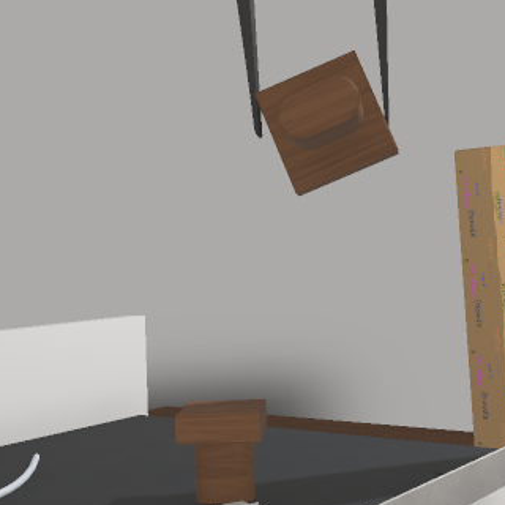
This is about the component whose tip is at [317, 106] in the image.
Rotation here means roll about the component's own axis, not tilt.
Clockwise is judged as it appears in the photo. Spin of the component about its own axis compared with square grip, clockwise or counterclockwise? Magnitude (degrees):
18 degrees counterclockwise
